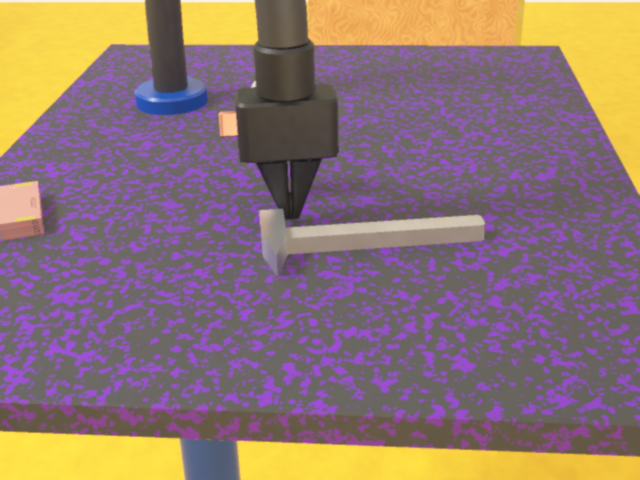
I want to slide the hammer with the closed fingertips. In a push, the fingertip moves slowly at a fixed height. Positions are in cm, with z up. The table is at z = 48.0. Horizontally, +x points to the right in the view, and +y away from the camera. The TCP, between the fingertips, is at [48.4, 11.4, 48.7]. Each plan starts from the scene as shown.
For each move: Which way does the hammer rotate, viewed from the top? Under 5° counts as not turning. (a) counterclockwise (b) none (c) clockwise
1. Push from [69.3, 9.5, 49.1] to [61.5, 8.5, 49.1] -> b
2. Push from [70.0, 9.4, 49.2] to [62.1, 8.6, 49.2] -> b
